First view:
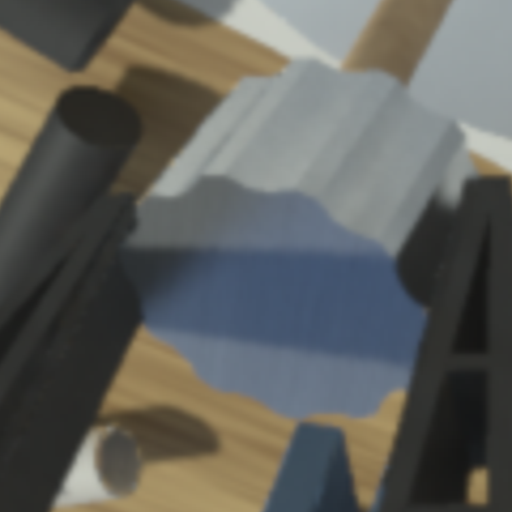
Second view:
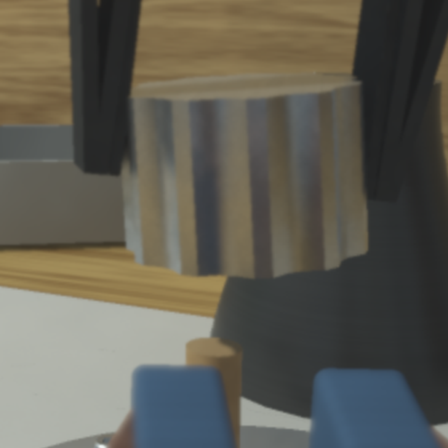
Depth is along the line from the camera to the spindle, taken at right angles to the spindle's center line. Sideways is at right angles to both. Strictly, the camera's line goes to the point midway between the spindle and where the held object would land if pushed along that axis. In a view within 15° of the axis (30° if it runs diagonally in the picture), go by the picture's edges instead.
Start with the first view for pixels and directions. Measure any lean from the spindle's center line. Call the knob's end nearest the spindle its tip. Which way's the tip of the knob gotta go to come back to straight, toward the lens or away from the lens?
Away

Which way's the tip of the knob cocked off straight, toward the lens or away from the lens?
Toward

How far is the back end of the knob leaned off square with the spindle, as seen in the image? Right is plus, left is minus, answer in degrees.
-3°

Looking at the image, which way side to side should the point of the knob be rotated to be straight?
Left

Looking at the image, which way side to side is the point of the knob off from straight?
Right

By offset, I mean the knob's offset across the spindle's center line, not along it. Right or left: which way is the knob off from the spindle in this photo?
It's off to the right.
